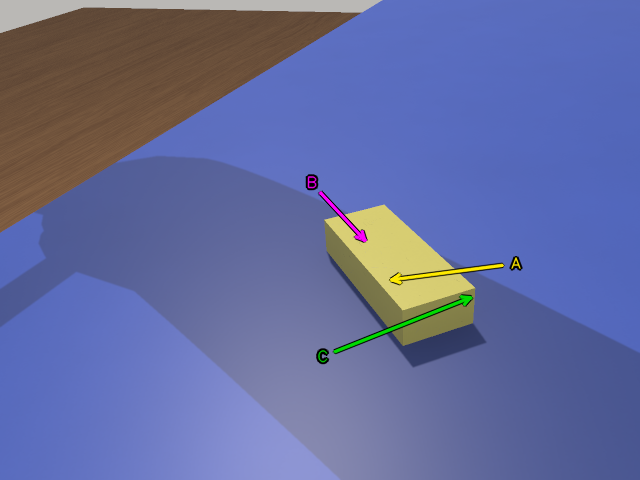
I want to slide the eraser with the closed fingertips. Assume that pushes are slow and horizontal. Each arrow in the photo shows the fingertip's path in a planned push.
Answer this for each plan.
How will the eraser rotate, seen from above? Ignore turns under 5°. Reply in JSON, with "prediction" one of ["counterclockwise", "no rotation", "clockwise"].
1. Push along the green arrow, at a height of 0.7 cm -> {"prediction": "counterclockwise"}
